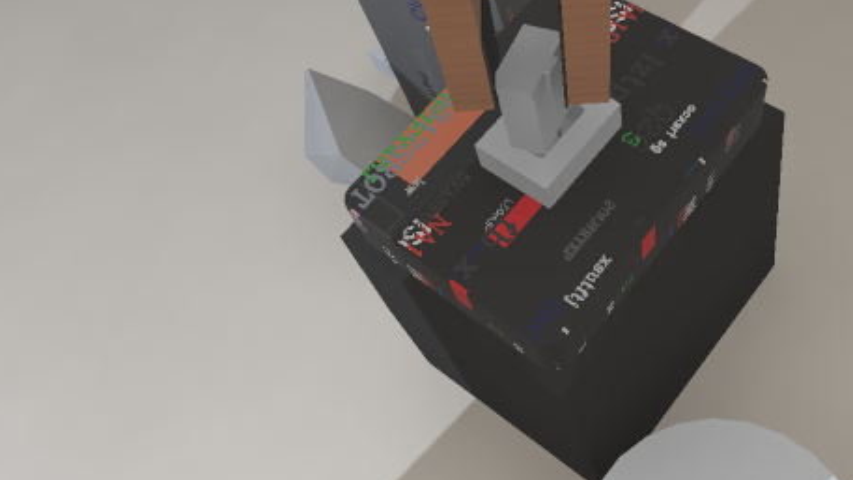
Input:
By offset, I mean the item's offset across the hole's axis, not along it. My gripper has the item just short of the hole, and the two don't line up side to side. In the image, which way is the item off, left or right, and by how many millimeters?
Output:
Left, 1.4 mm
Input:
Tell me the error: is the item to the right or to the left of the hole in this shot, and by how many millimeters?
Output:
To the left, 1.4 millimeters
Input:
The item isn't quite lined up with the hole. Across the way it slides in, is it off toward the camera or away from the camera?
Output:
toward
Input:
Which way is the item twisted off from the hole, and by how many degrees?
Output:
Counterclockwise, 15.5°
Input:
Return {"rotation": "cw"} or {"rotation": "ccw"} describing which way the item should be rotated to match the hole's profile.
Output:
{"rotation": "cw"}
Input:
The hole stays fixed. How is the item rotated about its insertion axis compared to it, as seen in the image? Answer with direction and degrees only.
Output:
counterclockwise 15.5 degrees
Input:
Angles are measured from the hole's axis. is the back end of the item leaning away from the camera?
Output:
yes
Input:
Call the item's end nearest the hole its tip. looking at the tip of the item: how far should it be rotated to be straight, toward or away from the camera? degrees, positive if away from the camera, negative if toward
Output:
+3.6°
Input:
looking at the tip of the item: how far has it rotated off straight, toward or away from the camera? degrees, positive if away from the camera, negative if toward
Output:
-3.6°
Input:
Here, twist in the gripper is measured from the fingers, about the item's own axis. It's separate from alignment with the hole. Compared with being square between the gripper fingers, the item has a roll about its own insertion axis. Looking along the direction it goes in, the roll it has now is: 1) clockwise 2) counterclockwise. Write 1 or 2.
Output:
1
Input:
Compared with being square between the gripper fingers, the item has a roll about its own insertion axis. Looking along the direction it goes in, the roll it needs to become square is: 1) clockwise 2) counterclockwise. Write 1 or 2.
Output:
2
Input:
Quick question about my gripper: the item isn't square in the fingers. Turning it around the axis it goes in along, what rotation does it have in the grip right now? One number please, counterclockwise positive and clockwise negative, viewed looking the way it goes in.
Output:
-24.2°
